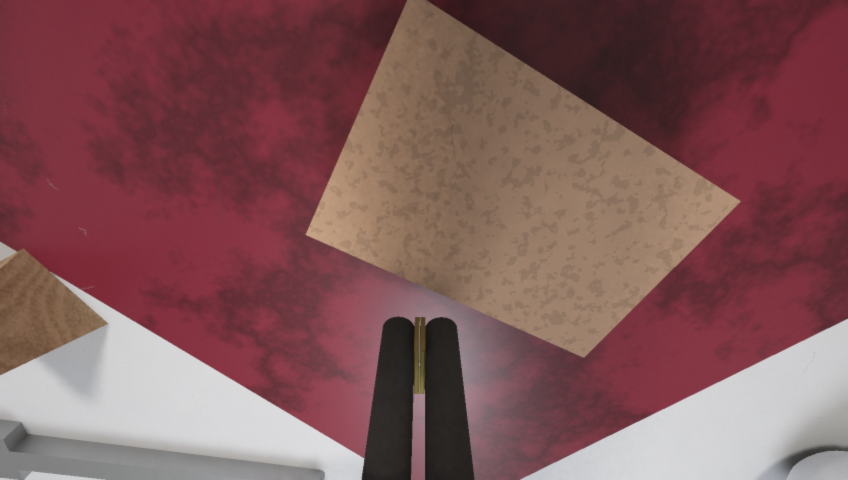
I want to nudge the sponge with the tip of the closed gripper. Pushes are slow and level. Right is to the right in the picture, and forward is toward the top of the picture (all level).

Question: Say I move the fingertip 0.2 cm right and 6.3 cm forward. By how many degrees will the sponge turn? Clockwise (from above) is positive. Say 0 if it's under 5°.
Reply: 35

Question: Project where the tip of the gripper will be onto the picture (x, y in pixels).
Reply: (426, 172)
